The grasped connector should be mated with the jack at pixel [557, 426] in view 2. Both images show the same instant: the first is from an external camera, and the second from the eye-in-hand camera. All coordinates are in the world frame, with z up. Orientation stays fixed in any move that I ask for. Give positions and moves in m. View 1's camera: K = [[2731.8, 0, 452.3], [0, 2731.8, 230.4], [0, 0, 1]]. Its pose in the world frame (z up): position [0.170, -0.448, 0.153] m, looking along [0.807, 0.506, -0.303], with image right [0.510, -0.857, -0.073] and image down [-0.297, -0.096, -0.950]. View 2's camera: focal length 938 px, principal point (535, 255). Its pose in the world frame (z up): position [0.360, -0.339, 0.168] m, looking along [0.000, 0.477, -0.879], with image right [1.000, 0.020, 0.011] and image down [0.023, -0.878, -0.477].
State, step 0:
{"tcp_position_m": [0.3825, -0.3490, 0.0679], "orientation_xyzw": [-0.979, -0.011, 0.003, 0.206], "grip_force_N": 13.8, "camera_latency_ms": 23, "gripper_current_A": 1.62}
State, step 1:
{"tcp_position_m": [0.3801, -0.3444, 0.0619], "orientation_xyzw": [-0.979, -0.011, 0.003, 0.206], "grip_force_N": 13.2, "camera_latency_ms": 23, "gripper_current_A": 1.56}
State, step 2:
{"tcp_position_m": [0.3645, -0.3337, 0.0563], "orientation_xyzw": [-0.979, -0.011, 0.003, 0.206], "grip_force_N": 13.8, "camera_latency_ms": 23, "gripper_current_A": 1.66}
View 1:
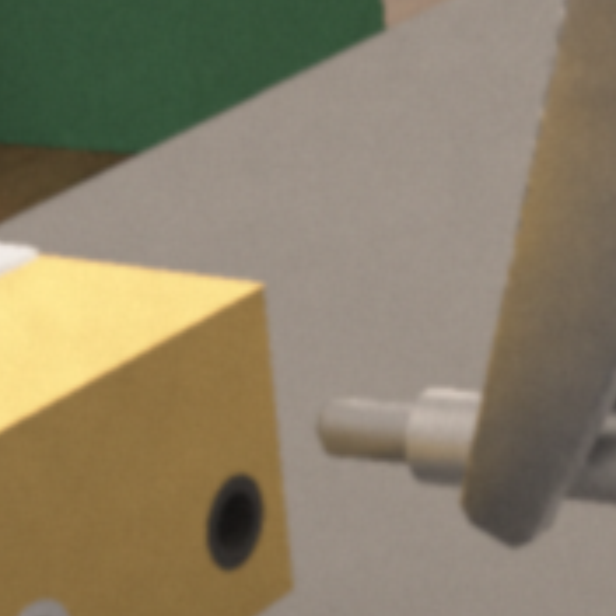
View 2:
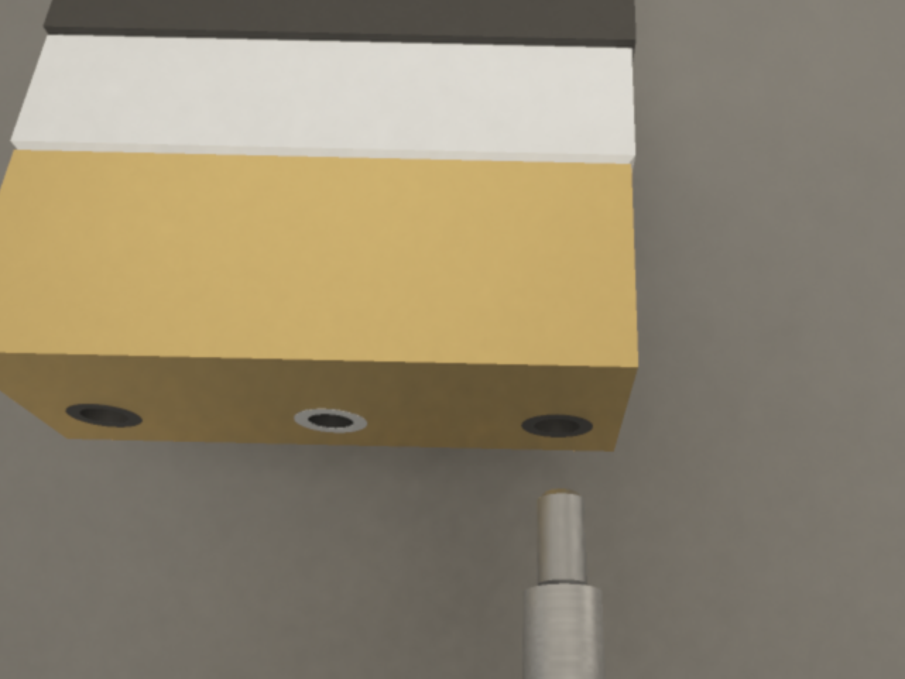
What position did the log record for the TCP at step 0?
[0.3825, -0.3490, 0.0679]
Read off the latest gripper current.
1.66 A
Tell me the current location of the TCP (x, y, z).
[0.3645, -0.3337, 0.0563]
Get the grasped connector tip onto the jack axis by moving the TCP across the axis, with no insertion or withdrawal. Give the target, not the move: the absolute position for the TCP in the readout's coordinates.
[0.3644, -0.3337, 0.0447]
